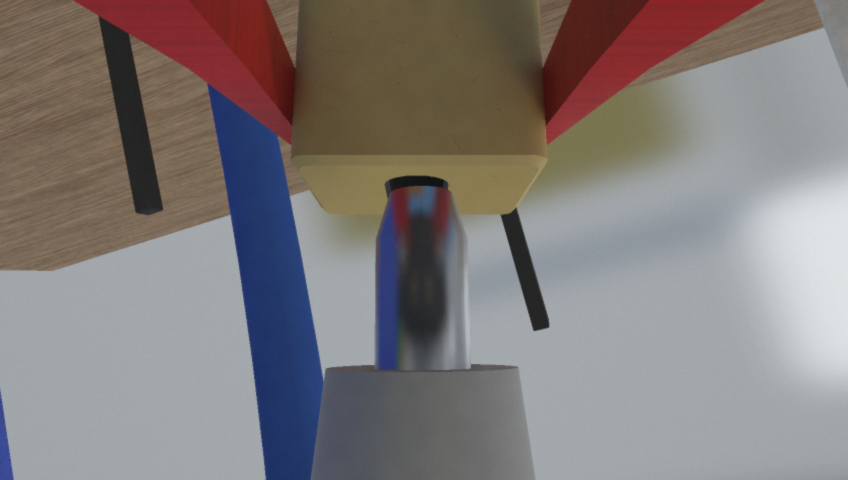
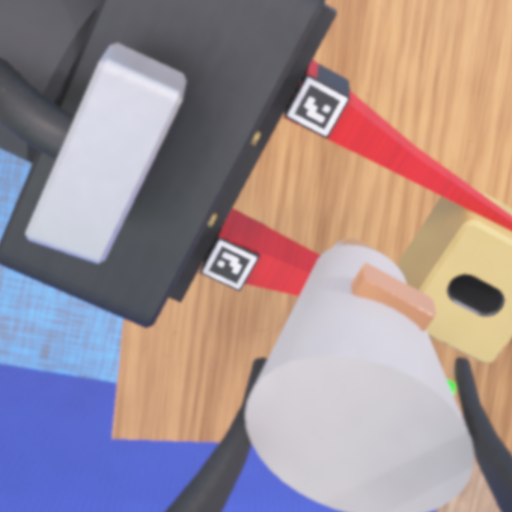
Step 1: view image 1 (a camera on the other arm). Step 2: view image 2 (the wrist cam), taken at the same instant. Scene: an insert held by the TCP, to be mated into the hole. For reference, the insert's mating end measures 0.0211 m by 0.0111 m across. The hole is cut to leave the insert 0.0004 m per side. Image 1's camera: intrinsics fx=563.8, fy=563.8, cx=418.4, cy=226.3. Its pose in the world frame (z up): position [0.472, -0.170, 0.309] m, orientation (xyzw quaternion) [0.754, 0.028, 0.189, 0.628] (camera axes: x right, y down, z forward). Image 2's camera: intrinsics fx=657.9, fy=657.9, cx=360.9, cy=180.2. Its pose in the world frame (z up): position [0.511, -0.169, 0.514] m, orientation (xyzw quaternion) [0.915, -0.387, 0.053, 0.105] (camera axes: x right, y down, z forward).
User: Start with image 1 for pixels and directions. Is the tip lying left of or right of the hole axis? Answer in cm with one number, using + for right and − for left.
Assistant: 0.06

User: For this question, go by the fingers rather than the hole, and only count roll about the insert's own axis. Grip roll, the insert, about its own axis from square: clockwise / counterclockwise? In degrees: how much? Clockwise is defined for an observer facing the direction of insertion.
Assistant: Clockwise, 30.8°

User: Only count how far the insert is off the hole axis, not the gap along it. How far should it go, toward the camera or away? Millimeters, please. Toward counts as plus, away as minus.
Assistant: -50.5 mm

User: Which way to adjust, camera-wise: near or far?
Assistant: Far.

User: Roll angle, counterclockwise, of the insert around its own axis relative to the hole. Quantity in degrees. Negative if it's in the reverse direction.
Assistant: -1.3
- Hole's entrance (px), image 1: [416, 191]
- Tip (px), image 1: [420, 202]
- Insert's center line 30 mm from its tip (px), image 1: [422, 444]
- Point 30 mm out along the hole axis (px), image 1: [416, 327]
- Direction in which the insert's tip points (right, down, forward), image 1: [-0.01, -0.98, 0.21]
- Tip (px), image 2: [361, 253]
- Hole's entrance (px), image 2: [475, 295]
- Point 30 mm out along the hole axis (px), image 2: [489, 339]
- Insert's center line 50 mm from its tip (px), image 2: [361, 332]
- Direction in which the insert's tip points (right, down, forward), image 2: [0.00, -0.33, 0.94]
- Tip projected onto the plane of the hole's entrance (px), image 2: [361, 234]
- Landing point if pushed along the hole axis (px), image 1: [420, 89]

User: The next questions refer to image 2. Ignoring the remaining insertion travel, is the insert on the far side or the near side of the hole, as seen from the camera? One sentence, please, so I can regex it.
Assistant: It is on the near side.
